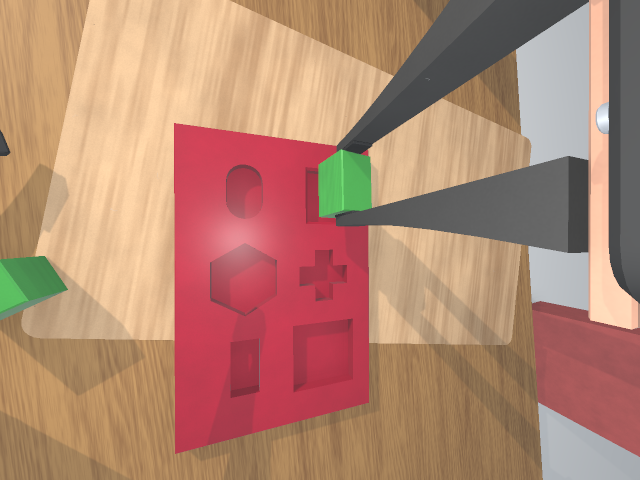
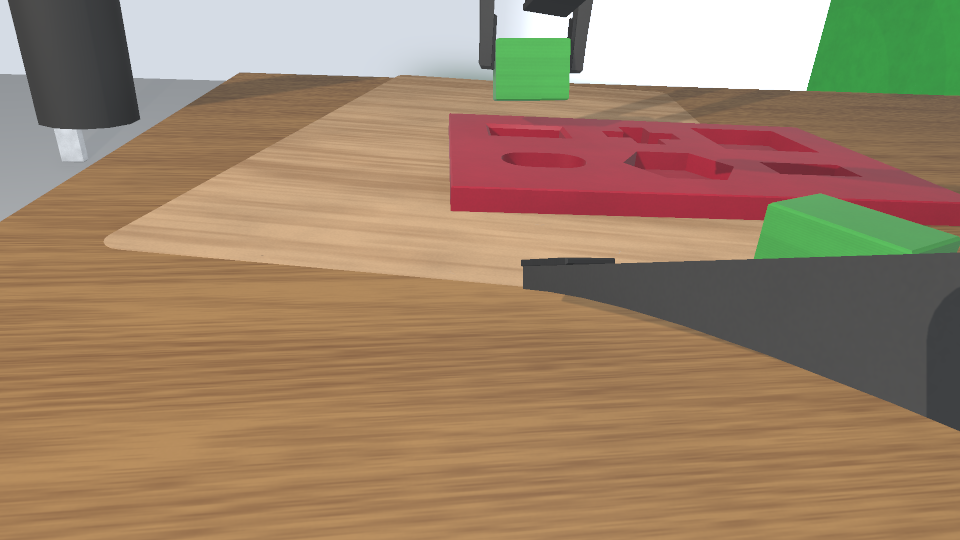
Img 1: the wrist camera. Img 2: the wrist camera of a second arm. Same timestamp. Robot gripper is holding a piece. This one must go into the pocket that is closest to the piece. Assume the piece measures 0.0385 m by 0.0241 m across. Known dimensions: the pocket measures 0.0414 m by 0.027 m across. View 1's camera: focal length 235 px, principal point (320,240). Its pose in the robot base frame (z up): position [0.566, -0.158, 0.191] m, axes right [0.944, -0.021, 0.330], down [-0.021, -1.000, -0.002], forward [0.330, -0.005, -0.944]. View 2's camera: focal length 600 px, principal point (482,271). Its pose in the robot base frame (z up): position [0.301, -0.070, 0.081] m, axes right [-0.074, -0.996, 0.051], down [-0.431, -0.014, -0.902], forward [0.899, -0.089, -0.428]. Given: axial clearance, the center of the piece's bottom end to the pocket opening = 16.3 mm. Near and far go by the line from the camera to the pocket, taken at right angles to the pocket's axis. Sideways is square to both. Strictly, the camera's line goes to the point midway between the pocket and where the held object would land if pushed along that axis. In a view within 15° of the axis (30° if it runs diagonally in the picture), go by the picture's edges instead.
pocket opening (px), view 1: (323,196)
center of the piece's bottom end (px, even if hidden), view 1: (332,192)
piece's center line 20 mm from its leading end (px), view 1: (347,186)
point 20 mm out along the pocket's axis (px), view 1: (333,191)
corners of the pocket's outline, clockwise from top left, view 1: (308,169), (338,172), (339,222), (308,221)
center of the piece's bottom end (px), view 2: (529,100)
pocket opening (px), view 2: (527,130)
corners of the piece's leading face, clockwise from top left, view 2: (494,101), (497,100), (567,100), (559,100)
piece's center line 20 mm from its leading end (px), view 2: (530,61)
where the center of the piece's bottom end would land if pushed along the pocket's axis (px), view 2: (527,130)
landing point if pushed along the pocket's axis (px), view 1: (324,196)
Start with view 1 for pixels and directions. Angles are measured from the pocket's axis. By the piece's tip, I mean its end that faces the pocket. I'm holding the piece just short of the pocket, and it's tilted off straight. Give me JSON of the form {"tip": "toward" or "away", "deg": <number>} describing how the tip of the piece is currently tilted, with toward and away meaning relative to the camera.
{"tip": "toward", "deg": 10}
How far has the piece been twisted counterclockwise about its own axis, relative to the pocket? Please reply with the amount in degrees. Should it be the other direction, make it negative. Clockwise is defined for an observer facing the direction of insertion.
-1
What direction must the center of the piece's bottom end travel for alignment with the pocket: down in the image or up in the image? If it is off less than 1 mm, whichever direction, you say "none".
none
